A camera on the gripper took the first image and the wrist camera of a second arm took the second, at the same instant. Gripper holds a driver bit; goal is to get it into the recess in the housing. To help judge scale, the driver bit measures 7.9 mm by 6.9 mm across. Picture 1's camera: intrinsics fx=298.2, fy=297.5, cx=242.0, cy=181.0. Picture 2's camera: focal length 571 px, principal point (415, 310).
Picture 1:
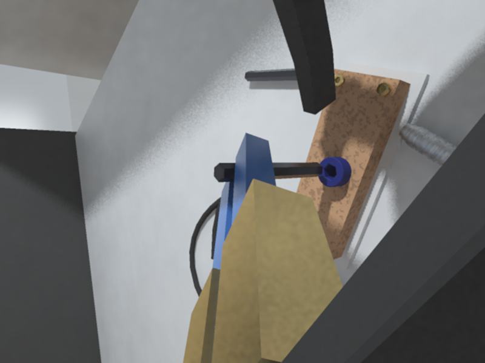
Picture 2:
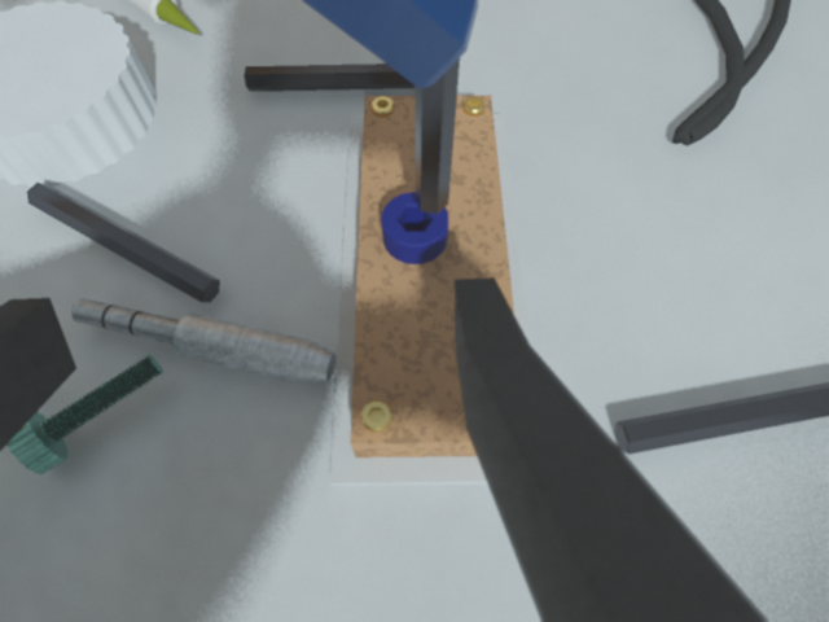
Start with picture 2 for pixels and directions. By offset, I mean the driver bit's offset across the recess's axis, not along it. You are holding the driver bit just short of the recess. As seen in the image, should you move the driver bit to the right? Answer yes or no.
No
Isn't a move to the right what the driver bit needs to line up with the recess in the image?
No
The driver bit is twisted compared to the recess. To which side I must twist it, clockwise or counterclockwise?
Counterclockwise
